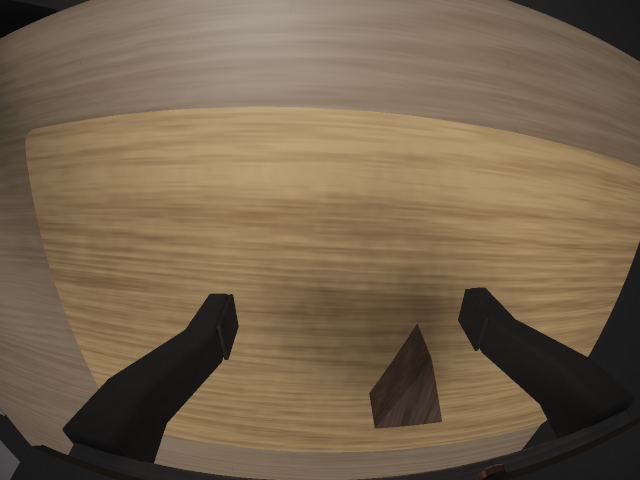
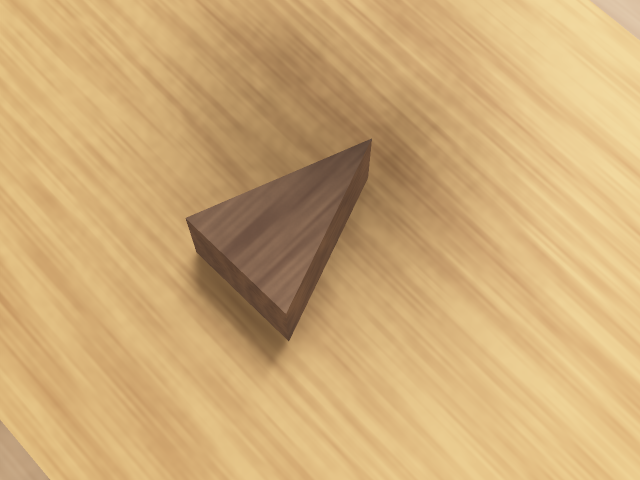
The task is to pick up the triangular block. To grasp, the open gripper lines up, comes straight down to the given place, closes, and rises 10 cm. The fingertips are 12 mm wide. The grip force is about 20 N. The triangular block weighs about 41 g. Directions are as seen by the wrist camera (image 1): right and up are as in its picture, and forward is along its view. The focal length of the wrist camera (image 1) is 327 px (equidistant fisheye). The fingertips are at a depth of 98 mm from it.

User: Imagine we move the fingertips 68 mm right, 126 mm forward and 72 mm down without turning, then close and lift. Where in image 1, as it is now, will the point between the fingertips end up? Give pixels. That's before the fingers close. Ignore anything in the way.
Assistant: (424, 364)

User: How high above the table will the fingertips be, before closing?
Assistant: 5 mm

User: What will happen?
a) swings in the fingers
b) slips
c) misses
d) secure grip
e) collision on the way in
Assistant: d

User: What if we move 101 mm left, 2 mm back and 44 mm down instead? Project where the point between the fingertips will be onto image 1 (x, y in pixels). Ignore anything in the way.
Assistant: (91, 405)

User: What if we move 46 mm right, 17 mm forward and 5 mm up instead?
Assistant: (467, 284)
